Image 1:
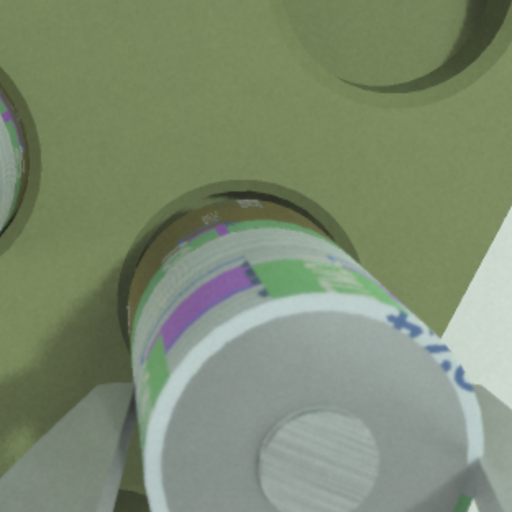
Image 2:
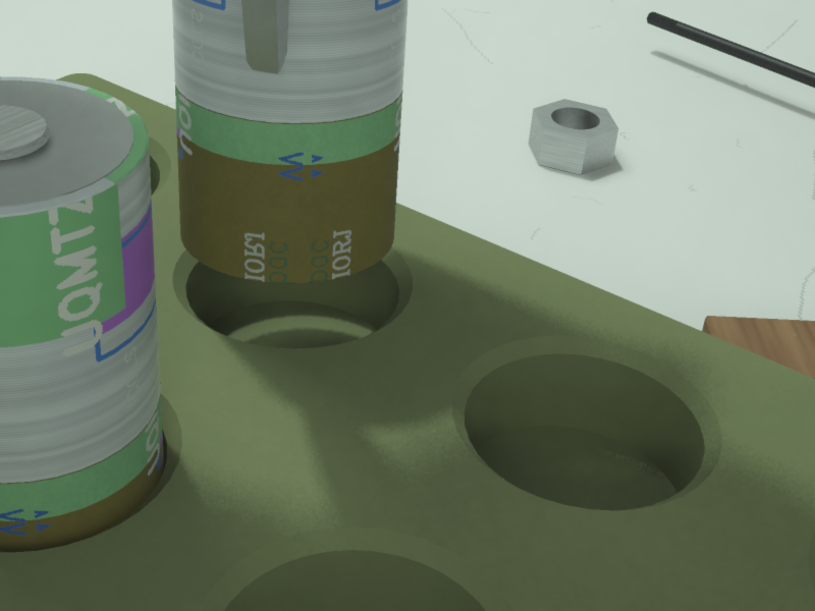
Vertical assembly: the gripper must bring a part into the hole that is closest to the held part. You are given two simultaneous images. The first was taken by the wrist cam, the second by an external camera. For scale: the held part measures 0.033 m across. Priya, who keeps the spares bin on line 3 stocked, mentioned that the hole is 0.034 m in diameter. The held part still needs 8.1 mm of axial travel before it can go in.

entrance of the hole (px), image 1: [242, 304]
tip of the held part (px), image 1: [241, 312]
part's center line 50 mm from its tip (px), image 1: [298, 424]
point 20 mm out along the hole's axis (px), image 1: [248, 342]
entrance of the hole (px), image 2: [293, 276]
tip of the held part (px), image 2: [288, 233]
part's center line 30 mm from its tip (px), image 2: [290, 47]
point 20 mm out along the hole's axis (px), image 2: [296, 165]
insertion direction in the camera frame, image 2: [-0.07, 0.82, 0.57]
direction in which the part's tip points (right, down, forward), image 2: [-0.06, 0.86, 0.50]
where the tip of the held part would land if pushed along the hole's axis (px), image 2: [287, 277]
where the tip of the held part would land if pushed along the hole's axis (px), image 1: [239, 297]
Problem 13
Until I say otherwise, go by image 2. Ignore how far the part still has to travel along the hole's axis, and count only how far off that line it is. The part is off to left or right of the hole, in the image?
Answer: Left
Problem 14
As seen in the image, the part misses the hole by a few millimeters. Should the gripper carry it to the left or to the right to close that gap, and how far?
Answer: To the right, 1.1 mm
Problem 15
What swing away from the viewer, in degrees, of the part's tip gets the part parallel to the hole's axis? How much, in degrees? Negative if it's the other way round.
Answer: 5
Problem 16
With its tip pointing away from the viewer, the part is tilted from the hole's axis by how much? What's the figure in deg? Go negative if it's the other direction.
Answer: -5
